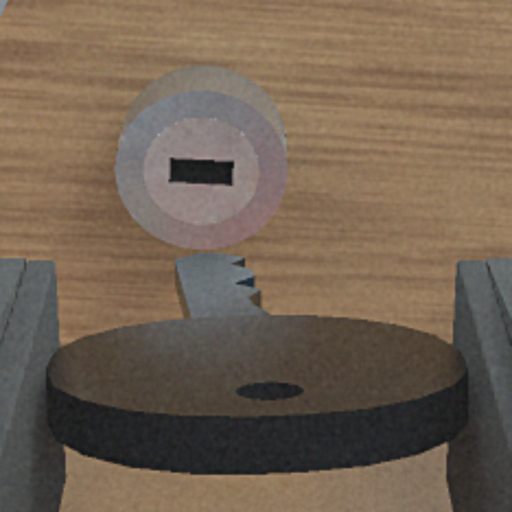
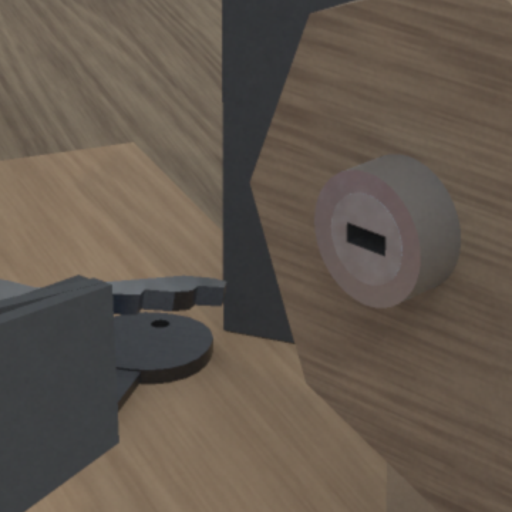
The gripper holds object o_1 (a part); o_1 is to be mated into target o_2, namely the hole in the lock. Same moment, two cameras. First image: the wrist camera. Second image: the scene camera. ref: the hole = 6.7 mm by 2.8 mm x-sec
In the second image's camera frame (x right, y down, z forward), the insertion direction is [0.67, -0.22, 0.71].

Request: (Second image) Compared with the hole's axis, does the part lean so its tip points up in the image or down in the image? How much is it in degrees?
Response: 11 deg down
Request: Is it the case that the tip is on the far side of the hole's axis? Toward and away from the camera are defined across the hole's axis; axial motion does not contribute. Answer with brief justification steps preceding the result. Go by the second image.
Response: The second image: tip at (219, 289), hole at (366, 239)
The first image: tip at (207, 265), hole at (201, 171)
Let g be the gap along the axis, d the offset away from the second image's camera, and s the offset downward in the second image
s ≈ -1.2 mm
In the second image it looks 18.1 mm out along the axis: 0.73 g + 0.68 d = 18.1
In the first image it looks 1.3 mm across the axis (right is positive): -0.82 d + 0.57 s = 1.3
Solving: g = 27.0 mm, d = -2.4 mm
=> no
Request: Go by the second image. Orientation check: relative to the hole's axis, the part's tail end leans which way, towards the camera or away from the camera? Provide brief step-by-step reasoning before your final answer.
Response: If it were straight, the part would be seen about 51° from end-on
It's seen about 39° from end-on
Its tail end leans 51 - 39 = 12° towards the camera, so its tip points away from the camera
=> towards
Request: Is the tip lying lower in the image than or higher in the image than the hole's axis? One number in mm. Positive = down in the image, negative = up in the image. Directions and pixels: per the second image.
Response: -1.2
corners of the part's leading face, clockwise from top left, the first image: (197, 253), (218, 252), (218, 277), (197, 278)
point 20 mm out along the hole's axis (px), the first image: (194, 254)
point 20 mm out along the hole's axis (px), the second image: (253, 286)
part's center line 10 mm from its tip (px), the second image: (162, 294)
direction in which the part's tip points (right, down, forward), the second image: [0.57, 0.03, 0.82]
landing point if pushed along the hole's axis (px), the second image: (374, 225)
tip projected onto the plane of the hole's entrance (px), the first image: (215, 151)
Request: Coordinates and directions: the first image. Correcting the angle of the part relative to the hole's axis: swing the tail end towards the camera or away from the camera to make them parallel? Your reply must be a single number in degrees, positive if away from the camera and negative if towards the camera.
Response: 16
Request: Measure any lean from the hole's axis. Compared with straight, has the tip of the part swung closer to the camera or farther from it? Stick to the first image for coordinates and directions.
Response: farther
